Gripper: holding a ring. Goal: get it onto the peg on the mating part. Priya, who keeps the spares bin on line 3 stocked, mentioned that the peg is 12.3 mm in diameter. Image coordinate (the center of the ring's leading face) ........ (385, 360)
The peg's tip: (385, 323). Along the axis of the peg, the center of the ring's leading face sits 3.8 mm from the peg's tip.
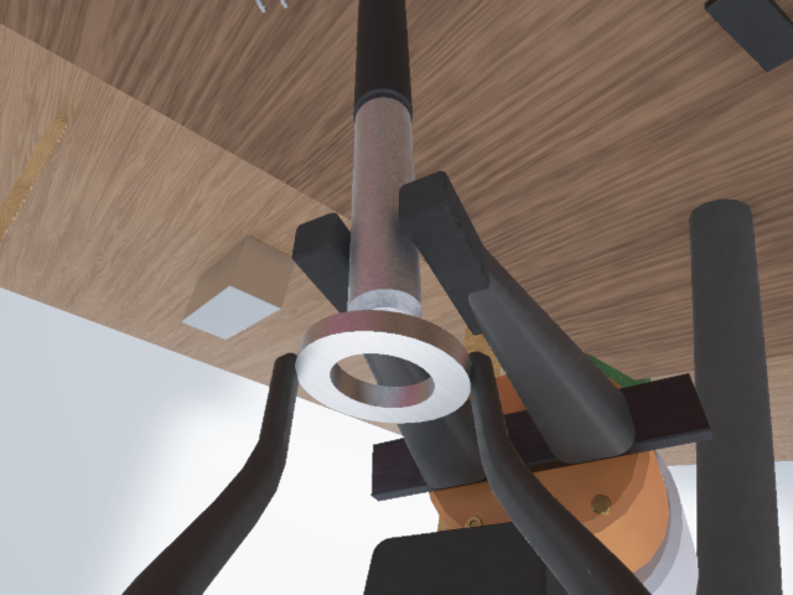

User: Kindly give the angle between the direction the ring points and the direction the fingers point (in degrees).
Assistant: 17°
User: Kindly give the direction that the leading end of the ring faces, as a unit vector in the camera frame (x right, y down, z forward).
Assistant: [0.11, -0.78, 0.61]
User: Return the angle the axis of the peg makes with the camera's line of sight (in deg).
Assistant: 53°
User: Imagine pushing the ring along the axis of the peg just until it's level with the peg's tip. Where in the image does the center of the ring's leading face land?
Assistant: (385, 341)
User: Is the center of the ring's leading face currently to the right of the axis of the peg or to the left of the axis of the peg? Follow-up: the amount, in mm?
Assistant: 0 mm
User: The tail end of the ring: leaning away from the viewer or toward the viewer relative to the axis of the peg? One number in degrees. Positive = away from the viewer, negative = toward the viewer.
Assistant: +1
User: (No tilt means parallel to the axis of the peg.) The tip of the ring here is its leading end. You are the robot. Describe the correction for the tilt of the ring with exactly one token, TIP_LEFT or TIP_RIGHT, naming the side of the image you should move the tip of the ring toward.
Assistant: TIP_LEFT
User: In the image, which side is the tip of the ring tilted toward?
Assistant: Right
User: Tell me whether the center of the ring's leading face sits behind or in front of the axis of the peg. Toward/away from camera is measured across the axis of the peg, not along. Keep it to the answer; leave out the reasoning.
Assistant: behind
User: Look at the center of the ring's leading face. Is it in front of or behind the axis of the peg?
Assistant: behind
